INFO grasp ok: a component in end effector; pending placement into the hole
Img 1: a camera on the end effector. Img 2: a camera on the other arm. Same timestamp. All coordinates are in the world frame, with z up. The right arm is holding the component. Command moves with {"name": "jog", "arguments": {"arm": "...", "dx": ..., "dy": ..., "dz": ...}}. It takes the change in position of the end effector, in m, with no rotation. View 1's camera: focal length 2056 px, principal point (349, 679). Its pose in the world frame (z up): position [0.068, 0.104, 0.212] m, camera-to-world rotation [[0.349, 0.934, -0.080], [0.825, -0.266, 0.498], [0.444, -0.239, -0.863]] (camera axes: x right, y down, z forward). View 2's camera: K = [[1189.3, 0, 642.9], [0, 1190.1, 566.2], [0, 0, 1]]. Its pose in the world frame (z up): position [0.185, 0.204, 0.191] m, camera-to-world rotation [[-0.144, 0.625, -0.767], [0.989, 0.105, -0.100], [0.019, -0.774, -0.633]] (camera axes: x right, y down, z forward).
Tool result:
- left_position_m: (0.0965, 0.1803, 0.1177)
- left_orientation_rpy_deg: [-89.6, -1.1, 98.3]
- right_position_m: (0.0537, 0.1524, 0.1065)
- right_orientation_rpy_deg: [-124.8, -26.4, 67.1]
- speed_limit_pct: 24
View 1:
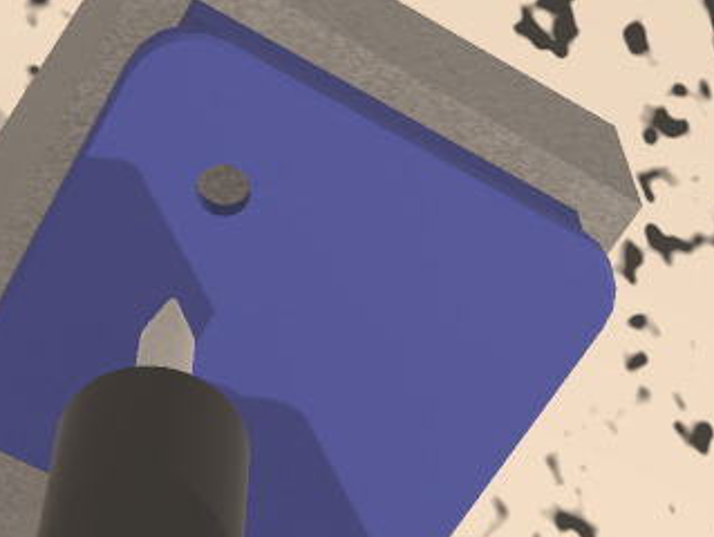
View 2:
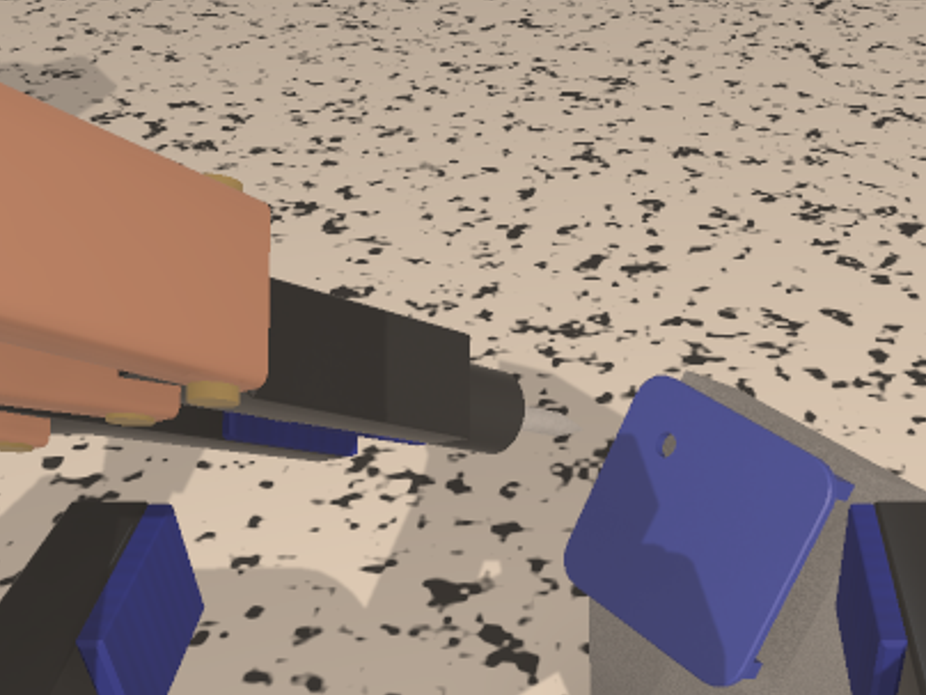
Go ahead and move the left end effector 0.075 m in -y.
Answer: {"name": "jog", "arguments": {"arm": "left", "dx": 0.0000, "dy": -0.0750, "dz": 0.0000}}
